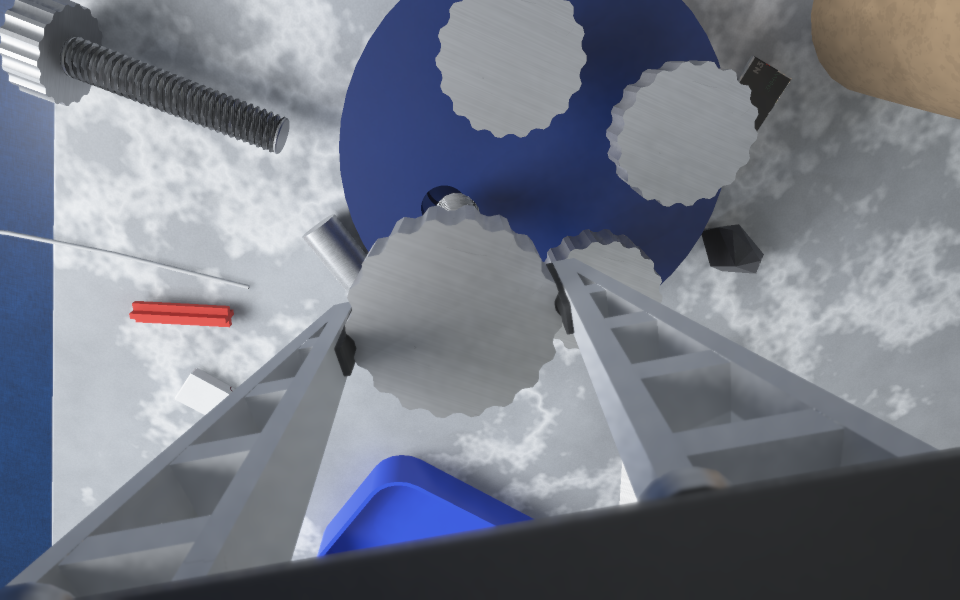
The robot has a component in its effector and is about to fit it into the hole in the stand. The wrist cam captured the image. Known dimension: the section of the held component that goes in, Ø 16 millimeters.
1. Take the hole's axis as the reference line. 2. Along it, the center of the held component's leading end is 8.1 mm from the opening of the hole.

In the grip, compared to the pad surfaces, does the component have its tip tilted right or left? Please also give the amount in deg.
left, 1°

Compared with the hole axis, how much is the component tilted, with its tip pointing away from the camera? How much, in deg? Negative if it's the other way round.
4

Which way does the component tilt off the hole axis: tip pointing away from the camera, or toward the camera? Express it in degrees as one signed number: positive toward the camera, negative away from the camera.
-4

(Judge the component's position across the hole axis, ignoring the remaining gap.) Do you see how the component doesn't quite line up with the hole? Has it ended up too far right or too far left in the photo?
It's ended up too far right.

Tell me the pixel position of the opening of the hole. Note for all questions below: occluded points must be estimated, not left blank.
(444, 209)

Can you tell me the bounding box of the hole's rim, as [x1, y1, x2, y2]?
[421, 185, 468, 231]

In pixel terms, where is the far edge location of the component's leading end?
(455, 236)

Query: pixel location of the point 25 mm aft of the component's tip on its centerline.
(456, 233)

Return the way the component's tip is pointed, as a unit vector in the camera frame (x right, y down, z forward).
[-0.03, -0.35, 0.93]

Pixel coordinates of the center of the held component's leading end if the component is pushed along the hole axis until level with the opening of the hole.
(457, 209)
